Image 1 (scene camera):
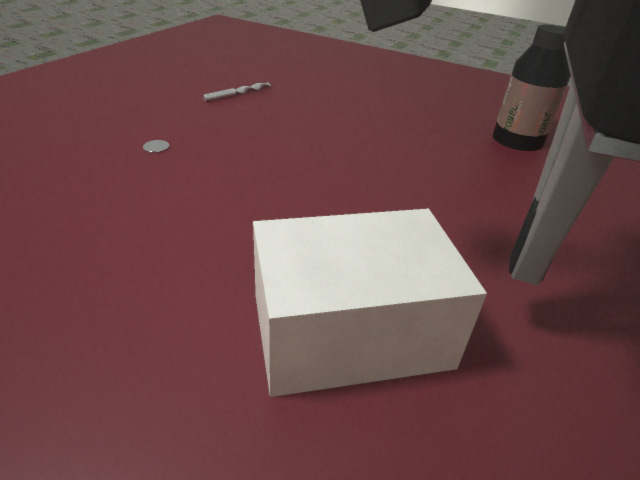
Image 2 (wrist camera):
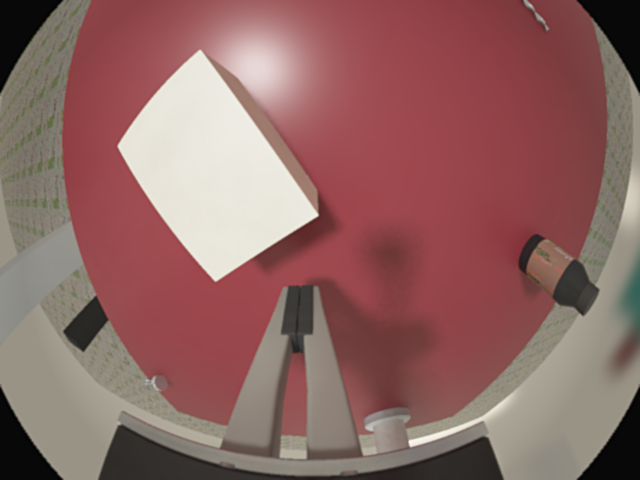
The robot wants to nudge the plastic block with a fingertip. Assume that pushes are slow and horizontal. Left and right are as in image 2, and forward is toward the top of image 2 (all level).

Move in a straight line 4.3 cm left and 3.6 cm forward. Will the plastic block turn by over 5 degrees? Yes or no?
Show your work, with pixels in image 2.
The push goes from [301, 295] to [221, 242].
In image 2, it goes mostly left.
The center of mass is at [220, 165]. Projected to the push's height, it's at [211, 167].
The push's line passes below the center of mass.
Pushing left, below the center of mass, turns it clockwise.
Answer: Yes

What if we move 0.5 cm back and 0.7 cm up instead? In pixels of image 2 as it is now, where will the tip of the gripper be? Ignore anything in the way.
[301, 309]

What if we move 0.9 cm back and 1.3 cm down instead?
[303, 293]

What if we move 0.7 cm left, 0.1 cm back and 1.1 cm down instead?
[291, 285]
